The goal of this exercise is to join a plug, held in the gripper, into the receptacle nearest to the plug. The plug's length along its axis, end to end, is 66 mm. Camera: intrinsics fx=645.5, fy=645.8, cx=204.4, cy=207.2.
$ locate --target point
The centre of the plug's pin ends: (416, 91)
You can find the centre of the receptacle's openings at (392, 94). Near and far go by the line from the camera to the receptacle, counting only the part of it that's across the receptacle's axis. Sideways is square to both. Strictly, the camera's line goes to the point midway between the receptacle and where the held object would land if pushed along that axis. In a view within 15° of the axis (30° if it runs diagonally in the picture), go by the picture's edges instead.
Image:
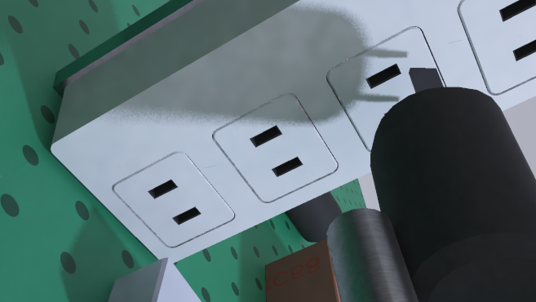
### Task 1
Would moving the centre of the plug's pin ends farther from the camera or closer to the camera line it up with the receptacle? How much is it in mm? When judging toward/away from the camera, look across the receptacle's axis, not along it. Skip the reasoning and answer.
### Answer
Farther, 1 mm

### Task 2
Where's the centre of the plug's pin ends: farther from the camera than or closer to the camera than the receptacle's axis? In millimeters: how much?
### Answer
Closer, 1 mm
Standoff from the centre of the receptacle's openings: 5 mm
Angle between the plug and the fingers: 6°

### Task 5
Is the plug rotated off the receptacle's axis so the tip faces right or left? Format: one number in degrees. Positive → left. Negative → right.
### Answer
-4

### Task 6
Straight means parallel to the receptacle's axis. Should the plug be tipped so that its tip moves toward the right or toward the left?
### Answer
Its tip should move toward the left.

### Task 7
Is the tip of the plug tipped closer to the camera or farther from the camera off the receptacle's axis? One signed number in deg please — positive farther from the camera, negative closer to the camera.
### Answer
0

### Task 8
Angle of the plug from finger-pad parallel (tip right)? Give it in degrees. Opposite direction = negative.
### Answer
+2
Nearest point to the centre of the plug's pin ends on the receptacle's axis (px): (397, 105)
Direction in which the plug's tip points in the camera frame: [0.03, -0.70, 0.71]
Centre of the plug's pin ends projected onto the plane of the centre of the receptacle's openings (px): (410, 80)
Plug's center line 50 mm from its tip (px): (467, 238)

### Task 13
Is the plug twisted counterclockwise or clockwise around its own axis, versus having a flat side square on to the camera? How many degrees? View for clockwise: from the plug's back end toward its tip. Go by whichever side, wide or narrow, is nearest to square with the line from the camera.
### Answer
Clockwise, 28°

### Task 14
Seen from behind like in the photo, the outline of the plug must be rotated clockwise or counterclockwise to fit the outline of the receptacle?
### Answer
counterclockwise

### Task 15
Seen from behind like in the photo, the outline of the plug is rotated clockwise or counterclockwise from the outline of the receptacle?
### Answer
clockwise
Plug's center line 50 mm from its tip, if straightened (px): (487, 230)

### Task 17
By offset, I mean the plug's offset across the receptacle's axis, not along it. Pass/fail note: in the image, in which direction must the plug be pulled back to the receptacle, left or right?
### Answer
Left

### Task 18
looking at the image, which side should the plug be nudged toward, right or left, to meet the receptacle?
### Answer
left
